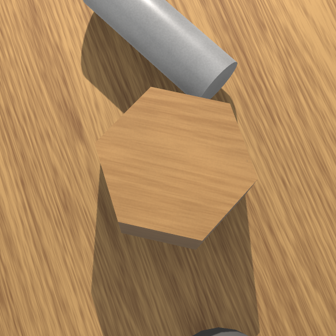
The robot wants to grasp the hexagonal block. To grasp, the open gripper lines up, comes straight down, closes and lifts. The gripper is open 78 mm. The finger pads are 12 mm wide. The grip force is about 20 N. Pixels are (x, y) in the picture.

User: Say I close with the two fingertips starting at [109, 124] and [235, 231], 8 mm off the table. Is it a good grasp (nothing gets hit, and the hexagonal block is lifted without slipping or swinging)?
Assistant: Yes.
